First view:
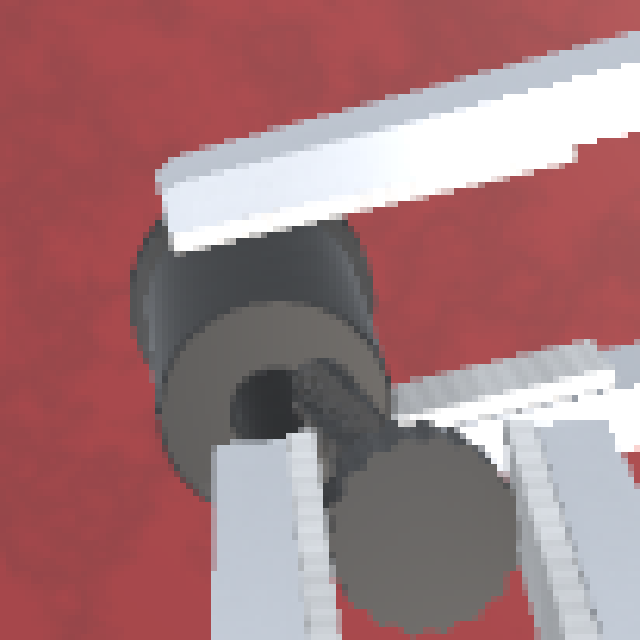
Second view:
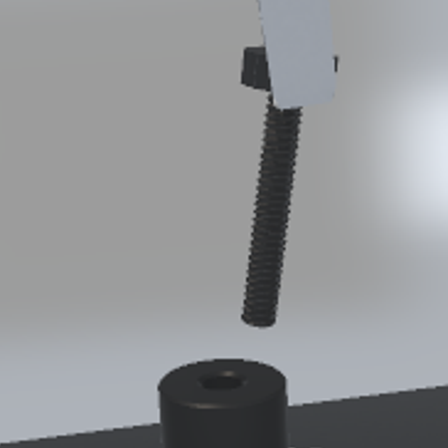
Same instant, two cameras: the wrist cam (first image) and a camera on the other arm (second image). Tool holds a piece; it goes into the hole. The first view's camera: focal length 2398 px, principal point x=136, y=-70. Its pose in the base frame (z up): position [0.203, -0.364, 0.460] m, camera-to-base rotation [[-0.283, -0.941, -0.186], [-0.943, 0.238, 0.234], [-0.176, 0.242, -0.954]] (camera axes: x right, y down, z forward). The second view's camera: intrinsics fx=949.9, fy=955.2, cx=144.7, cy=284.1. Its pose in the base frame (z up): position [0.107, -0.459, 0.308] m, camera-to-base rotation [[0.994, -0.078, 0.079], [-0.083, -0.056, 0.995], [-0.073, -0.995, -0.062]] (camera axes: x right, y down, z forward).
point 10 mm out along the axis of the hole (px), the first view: x=287, y=464
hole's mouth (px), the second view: x=221, y=380
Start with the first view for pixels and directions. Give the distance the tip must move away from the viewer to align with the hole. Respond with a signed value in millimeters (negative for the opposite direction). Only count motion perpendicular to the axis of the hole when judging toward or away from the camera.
5
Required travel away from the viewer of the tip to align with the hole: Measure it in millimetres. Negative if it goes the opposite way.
5
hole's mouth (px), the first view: x=275, y=411
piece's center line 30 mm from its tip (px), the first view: x=402, y=503
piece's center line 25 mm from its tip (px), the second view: x=279, y=145
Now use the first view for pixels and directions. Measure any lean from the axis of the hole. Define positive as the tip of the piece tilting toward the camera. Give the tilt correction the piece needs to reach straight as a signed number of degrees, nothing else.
7.8
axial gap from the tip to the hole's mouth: 10 mm
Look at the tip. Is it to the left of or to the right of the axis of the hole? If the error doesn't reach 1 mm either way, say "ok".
right
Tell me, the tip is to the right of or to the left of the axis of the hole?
right
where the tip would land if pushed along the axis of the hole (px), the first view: x=309, y=340
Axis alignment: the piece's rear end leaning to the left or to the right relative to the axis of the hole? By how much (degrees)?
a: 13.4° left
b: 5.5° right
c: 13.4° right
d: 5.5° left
b
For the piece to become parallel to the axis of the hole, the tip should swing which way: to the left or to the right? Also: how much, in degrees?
right, 5.5°
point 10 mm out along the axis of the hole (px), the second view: x=218, y=315
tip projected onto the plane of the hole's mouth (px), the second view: x=261, y=387
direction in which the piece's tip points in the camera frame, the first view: [-0.09, -0.05, 0.99]
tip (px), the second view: x=258, y=321
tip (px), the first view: x=322, y=389
